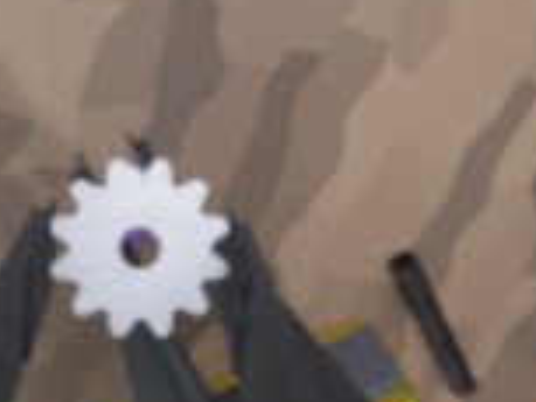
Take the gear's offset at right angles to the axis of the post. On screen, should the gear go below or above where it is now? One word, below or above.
above
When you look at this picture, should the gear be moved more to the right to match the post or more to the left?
left
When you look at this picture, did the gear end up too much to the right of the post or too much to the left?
right
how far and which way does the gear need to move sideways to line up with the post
2.2 mm left
